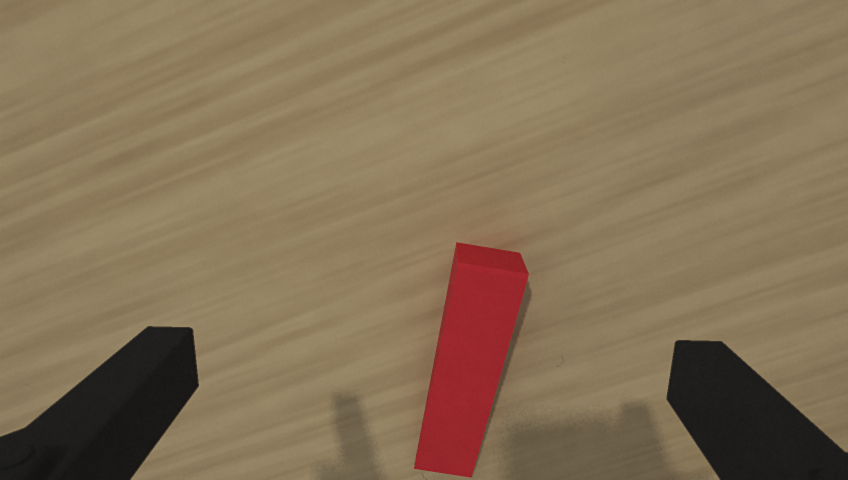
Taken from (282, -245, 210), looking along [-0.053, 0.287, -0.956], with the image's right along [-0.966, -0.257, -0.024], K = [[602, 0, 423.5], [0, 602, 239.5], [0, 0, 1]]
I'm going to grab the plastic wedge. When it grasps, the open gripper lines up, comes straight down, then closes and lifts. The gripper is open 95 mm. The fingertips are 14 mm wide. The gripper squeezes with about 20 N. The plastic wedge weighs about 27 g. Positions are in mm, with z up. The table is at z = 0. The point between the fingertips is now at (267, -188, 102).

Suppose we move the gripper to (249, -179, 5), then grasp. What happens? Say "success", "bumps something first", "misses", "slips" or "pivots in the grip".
success
